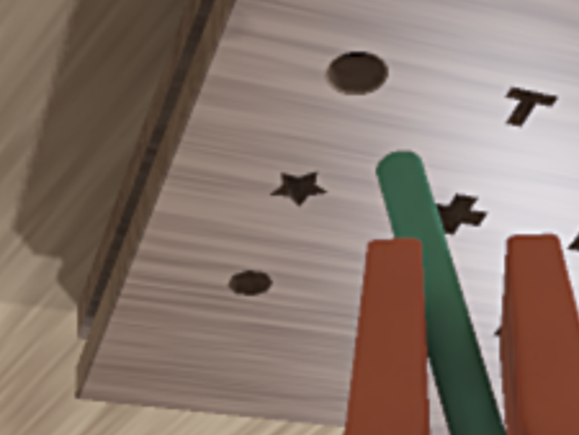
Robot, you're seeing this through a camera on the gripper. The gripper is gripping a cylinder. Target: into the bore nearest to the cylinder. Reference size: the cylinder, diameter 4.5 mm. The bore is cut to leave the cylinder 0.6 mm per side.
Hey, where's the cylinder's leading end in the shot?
[399, 167]

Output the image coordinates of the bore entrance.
[356, 73]

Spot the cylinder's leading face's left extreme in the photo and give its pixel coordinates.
[375, 172]

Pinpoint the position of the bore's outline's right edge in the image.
[386, 70]

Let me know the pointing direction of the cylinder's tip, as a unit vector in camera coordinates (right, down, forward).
[-0.24, -0.78, 0.58]

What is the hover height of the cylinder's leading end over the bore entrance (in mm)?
12 mm

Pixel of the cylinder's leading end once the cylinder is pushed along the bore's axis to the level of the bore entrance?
[387, 69]

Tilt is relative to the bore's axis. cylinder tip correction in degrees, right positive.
7

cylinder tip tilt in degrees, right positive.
-7

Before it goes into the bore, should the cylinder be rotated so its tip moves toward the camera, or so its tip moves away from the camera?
It should be rotated so its tip moves toward the camera.

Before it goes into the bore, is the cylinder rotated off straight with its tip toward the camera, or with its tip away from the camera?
It's rotated with its tip away from the camera.

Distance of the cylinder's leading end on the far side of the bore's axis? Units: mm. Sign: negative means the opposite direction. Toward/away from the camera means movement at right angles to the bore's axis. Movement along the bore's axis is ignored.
0

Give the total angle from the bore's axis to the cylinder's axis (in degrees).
9°
